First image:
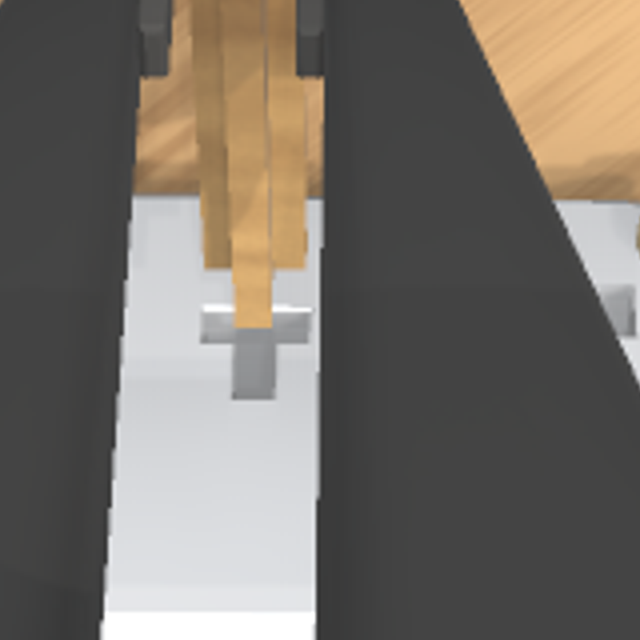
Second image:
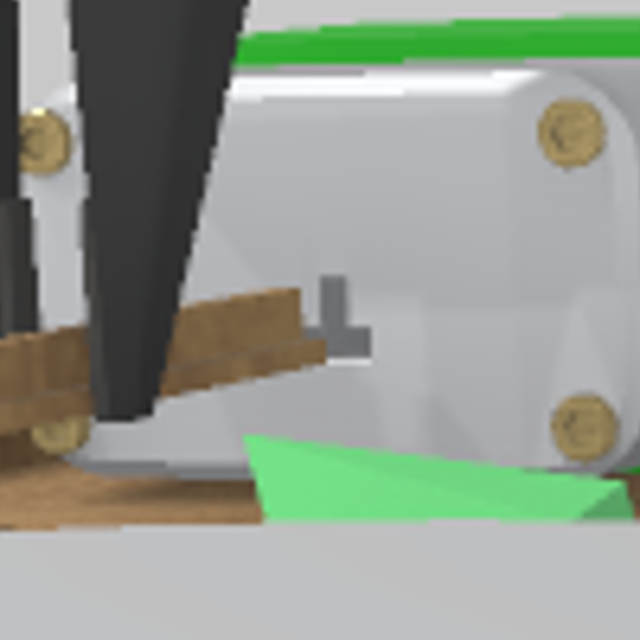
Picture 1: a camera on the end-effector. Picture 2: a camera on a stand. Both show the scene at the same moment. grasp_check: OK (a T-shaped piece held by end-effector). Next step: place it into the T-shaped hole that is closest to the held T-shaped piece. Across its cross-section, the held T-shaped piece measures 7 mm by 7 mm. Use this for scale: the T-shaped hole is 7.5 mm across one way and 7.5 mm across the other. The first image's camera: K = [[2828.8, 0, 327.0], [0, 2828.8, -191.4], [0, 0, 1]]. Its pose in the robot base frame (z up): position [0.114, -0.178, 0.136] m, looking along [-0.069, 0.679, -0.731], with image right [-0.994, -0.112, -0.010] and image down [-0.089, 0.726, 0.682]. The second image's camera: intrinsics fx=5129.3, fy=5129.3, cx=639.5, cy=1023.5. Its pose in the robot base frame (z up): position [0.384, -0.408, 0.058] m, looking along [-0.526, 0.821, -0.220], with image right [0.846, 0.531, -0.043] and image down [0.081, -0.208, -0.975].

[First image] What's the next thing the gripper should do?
It's lined up and straight, so guide it straight in.
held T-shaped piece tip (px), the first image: [254, 286]
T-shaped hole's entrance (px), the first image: [255, 352]
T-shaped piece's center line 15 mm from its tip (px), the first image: [249, 142]
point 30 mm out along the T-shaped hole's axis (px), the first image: [250, 65]
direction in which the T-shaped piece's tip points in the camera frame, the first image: [0.00, 0.73, 0.68]
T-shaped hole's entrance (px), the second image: [333, 317]
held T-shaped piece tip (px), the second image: [292, 325]
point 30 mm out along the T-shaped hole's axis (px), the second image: [166, 350]
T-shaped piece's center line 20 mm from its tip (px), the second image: [182, 347]
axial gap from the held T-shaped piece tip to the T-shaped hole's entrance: 8 mm
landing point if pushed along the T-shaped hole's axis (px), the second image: [332, 317]
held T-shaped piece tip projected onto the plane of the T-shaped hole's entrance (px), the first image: [255, 353]
